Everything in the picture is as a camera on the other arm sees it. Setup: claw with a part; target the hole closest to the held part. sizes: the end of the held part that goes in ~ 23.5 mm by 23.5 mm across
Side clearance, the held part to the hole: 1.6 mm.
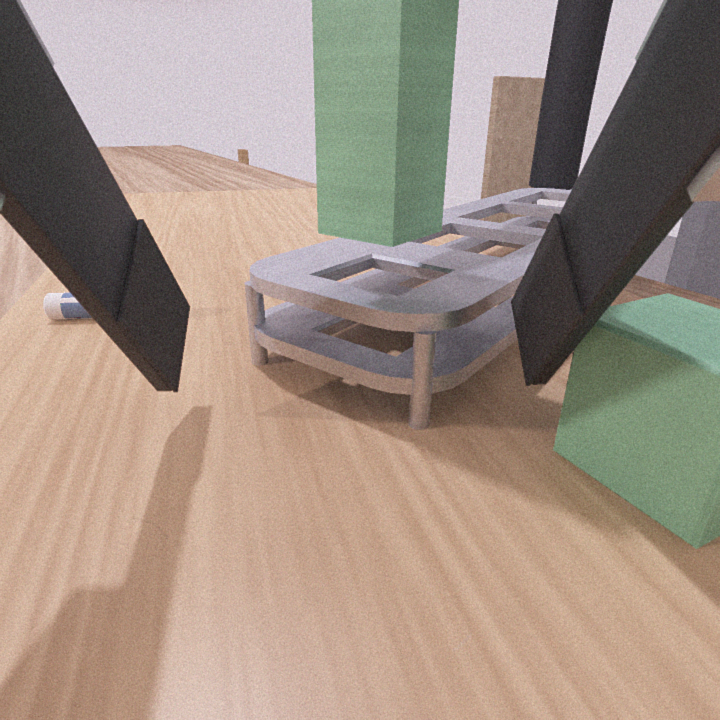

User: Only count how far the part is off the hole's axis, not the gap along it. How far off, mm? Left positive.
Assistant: 1.1 mm
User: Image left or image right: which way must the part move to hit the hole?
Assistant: Image right
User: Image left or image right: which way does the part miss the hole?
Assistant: Image left
